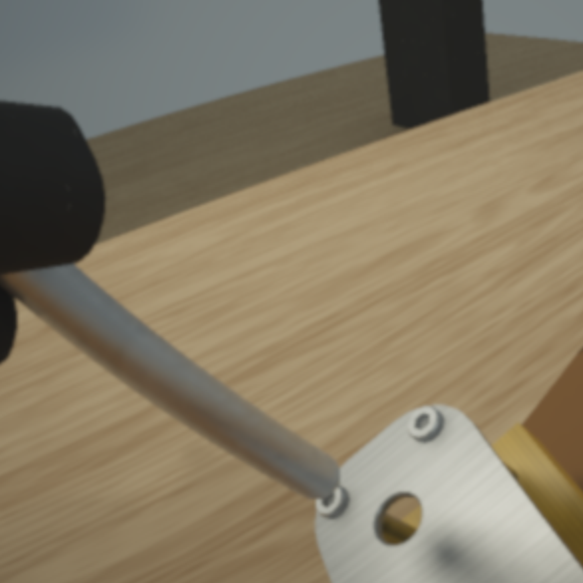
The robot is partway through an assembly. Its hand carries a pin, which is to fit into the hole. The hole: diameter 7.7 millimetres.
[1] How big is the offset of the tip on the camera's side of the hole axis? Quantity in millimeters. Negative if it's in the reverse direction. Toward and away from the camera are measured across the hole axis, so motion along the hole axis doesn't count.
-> 0
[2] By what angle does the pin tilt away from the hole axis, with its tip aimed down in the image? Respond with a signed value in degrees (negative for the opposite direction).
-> 0.1
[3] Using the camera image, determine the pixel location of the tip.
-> [331, 484]
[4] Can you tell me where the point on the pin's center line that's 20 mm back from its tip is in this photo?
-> [207, 406]
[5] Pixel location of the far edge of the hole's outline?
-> [379, 509]
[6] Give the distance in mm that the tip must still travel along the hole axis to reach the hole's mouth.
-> 13 mm
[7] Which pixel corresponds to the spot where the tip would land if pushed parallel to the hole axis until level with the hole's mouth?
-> [397, 520]
